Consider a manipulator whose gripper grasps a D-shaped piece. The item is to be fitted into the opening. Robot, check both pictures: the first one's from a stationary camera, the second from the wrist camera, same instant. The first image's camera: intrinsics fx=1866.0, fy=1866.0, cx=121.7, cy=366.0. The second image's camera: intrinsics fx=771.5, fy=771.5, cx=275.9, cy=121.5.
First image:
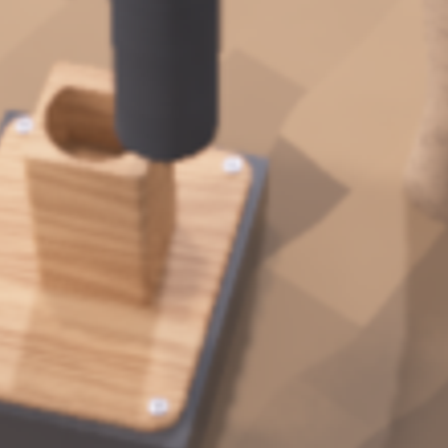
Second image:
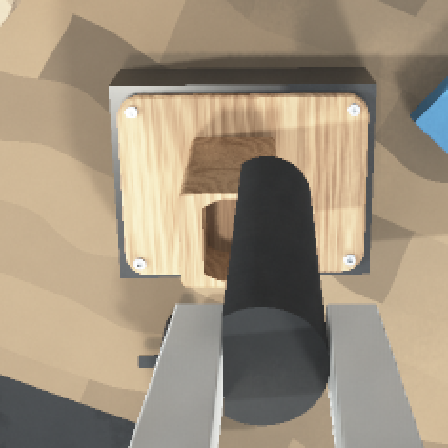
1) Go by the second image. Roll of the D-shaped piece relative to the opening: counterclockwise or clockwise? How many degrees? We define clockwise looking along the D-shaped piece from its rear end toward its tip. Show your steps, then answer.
Across its tip, its midline runs from (232, 197) to (301, 197)
Matched to the opening, that would run from (232, 197) to (301, 197)
So it's rolled about 0°
=> 0°
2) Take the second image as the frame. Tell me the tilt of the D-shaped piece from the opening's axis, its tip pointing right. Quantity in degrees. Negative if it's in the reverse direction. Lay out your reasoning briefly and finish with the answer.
Tip at (267, 197)
50 mm back along its center line: (264, 287)
If it were straight, that would be at (273, 287)
The difference has a component of 9.4 px left
At about 4.75 px/mm, that's 9.4 / 4.75 = 2.0 mm
Its rear end leans asin(2.0 / 50) = 2° that way, so its tip points right
=> +2
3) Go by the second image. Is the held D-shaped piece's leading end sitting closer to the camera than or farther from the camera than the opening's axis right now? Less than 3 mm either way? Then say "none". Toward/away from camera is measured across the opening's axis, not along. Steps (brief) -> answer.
The second image: tip at (267, 197), opening at (231, 240)
The first image: tip at (166, 124), opening at (98, 118)
Let g be the gap along the axis, d the offset away from the second image's camera, and s the offset to the right in the second image
s ≈ 10.4 mm
In the second image it looks -11.9 mm out along the axis: 0.43 g + 0.9 d - 0.05 s = -11.9
In the first image it looks -2.5 mm out along the axis: 0.65 g + 0.25 d - 0.72 s = -2.5
Solving: g = 15.4 mm, d = -20.0 mm
=> closer
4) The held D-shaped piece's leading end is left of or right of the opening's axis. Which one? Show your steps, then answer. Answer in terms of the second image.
Tip at (267, 197), opening at (231, 240)
Gap along the axis ≈ 15.4 mm
Pushed straight in, it lands at (265, 177)
Its miss has a component of 35.3 px right
Scale that way ≈ 3.39 px/mm
Offset = 35.3 / 3.39 = 10.4 mm
=> right
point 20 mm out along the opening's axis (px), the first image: (94, 62)
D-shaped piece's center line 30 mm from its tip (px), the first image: (165, 29)
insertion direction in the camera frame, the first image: [0.04, 0.54, 0.84]
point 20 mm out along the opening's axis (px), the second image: (229, 272)
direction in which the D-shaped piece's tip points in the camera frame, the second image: [0.00, -0.28, 0.96]
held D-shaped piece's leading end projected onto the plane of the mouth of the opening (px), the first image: (168, 166)
